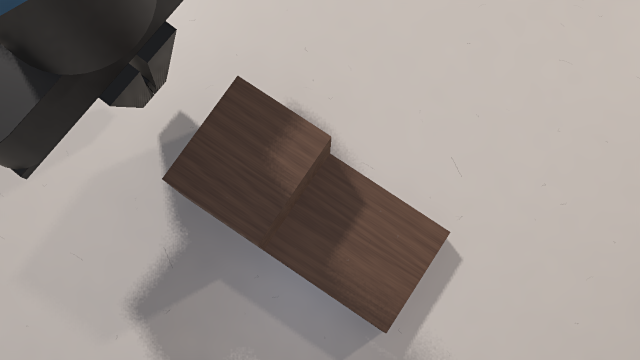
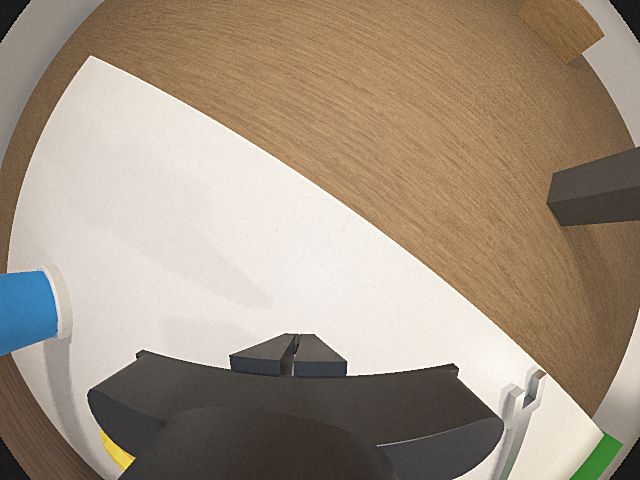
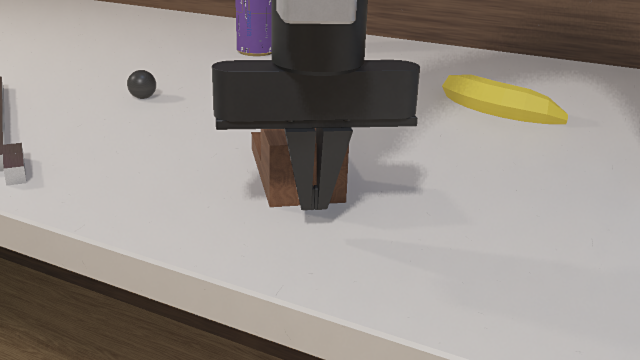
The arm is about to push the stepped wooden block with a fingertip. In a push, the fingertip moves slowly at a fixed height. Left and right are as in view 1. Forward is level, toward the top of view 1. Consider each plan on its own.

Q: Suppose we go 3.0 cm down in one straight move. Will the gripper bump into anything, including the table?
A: Yes

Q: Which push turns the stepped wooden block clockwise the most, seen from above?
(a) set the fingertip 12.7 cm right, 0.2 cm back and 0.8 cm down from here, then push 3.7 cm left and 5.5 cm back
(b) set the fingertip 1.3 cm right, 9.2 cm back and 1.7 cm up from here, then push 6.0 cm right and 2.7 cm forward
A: (a)
